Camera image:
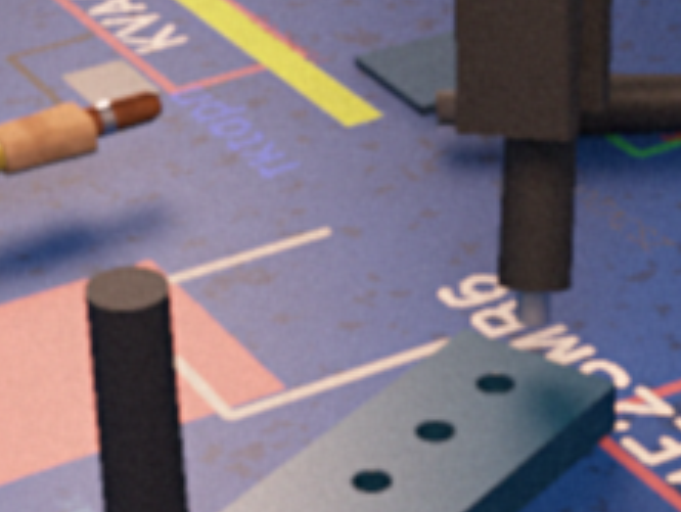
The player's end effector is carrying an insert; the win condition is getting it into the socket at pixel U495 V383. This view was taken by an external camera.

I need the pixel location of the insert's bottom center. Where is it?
(532, 322)

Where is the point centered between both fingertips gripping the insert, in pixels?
(534, 117)

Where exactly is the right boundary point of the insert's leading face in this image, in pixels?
(549, 323)

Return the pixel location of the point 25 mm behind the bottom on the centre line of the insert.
(540, 142)

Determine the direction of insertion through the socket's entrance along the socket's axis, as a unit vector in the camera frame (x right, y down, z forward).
[0.08, 0.86, 0.50]

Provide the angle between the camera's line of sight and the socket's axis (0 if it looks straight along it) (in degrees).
57 degrees

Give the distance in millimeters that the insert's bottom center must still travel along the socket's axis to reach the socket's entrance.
5.9 mm

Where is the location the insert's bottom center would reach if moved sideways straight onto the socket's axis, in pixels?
(495, 347)

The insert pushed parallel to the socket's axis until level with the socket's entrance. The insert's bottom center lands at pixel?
(531, 358)

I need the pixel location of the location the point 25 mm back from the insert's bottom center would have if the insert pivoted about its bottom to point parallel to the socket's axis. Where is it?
(534, 162)

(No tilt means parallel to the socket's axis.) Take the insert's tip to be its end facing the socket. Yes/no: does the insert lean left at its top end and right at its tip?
no

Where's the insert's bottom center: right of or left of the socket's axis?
right

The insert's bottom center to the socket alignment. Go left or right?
left

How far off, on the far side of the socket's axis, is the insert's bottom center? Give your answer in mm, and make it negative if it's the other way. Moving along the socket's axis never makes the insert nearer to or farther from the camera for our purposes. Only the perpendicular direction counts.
6.5

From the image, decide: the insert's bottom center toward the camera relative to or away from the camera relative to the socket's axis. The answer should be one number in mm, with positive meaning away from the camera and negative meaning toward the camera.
6.5

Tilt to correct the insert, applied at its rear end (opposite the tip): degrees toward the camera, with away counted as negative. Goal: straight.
20°

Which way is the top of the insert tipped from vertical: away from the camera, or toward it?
away
